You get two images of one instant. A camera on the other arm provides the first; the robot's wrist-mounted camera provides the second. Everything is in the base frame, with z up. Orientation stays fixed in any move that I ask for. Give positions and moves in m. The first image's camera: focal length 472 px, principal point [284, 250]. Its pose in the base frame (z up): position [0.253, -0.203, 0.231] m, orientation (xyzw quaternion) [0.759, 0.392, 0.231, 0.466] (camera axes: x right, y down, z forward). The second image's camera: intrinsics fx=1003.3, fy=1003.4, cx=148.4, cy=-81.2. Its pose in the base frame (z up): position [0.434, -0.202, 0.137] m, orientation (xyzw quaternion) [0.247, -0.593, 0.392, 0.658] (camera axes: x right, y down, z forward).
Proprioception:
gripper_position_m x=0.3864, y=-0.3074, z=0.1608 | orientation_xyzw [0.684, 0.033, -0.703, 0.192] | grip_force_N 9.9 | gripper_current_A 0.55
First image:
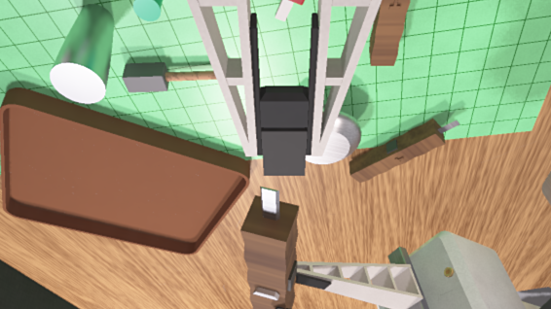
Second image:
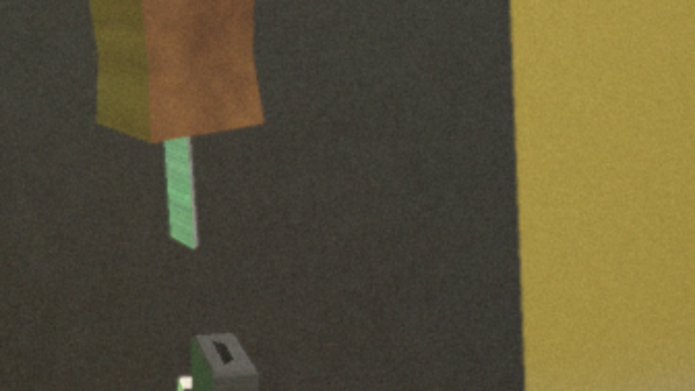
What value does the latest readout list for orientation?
[0.684, 0.033, -0.703, 0.192]
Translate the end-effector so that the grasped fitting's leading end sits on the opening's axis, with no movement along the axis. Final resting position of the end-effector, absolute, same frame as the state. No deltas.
x=0.3885, y=-0.3037, z=0.1640
